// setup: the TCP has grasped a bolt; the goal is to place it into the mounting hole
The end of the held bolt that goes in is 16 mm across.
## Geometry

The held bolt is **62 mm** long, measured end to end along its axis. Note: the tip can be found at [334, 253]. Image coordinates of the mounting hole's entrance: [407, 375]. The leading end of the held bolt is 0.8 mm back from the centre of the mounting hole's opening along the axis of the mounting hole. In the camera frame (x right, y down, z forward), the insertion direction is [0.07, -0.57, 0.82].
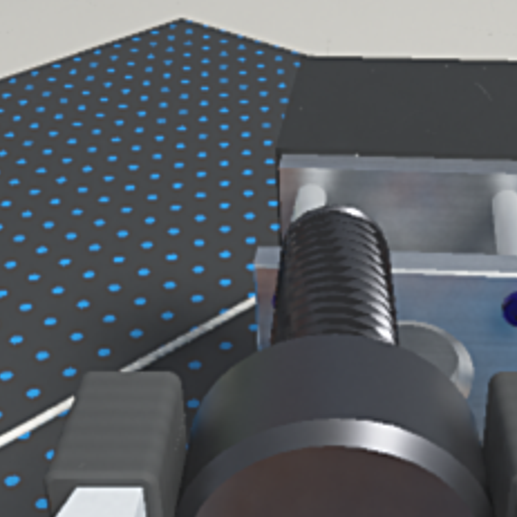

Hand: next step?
Swing the bolt's back end 4 deg left and 3 deg farther from the camera, pivoting on its tip. Move the bolt 12.1 mm right and 21.5 mm farther from the camera. Then slide it straight in.

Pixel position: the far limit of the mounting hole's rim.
[403, 416]

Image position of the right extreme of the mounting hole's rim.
[460, 379]

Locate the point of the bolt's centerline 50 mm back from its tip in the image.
[334, 478]

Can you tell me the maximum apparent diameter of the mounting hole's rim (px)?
106 px

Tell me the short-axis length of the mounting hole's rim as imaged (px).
84 px

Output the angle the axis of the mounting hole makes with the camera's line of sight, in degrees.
37 deg

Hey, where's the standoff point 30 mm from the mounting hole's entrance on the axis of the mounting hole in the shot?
[404, 513]

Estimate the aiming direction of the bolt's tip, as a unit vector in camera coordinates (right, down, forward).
[0.00, -0.52, 0.85]

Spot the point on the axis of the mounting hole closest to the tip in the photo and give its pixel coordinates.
[407, 378]

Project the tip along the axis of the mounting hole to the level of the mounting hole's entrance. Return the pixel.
[335, 250]

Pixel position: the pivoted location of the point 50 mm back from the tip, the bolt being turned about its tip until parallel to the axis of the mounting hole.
[300, 497]

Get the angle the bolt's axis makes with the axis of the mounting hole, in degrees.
5 deg
